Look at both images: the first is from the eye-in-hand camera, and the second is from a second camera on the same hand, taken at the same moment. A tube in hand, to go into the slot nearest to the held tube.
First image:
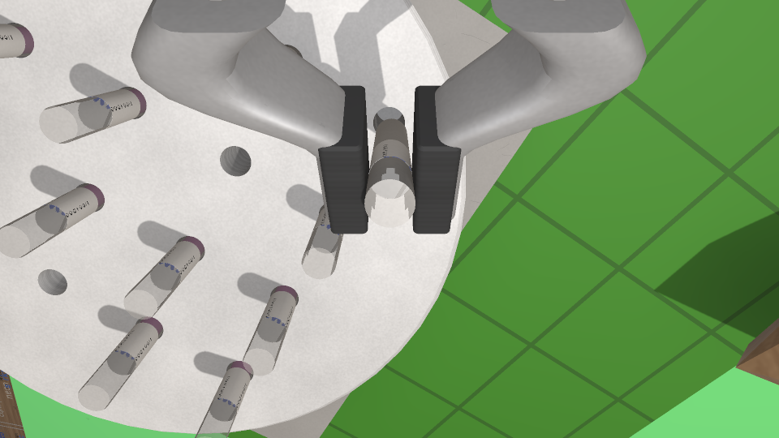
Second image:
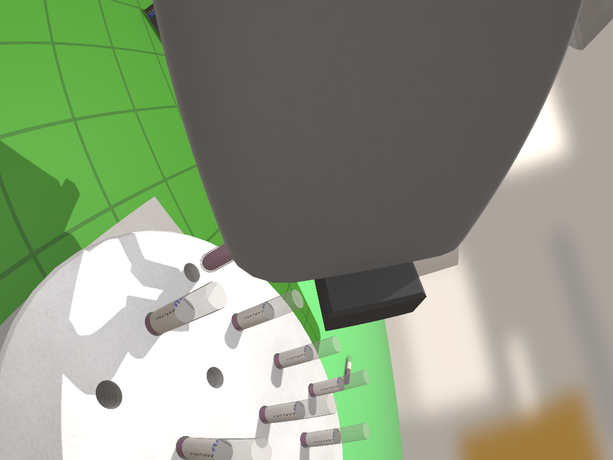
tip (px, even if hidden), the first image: (391, 131)
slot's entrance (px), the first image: (389, 123)
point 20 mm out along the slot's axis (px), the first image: (388, 137)
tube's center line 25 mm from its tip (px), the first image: (391, 152)
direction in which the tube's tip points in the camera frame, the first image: [0.00, -0.33, 0.94]
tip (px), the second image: (203, 266)
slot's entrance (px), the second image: (192, 272)
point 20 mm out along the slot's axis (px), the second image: (223, 254)
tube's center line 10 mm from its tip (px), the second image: (219, 257)
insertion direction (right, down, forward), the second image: [-0.82, 0.45, 0.35]
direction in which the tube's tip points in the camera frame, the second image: [-0.82, 0.45, 0.35]
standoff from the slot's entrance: 7 mm
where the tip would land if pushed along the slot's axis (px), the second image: (194, 272)
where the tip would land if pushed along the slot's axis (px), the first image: (391, 126)
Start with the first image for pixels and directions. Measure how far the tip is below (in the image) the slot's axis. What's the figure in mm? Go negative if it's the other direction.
1
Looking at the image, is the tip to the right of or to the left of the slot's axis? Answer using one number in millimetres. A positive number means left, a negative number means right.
-1
